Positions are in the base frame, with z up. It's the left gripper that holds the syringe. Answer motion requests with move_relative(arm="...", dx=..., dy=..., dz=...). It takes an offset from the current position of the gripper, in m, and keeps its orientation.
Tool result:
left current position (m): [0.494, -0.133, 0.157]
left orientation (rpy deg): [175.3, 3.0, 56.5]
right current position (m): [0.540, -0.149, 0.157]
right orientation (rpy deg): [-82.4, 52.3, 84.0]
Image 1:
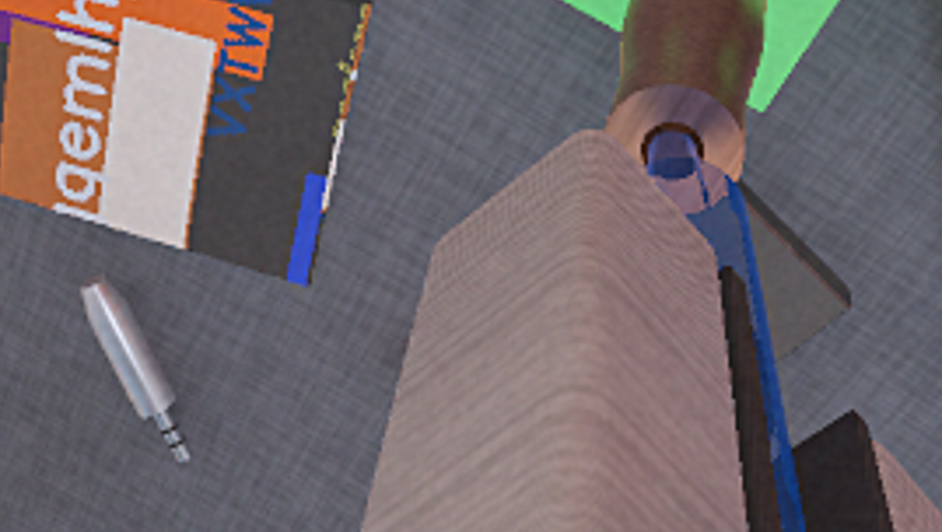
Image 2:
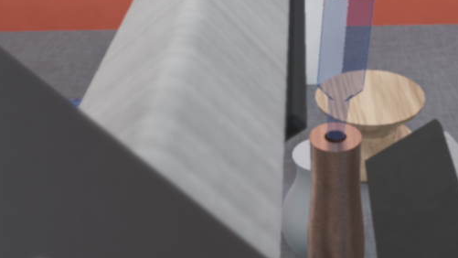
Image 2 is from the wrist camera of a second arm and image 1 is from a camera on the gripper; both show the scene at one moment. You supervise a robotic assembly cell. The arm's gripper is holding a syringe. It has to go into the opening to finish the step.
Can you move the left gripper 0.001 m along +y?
move_relative(arm="left", dx=0.000, dy=0.001, dz=0.000)
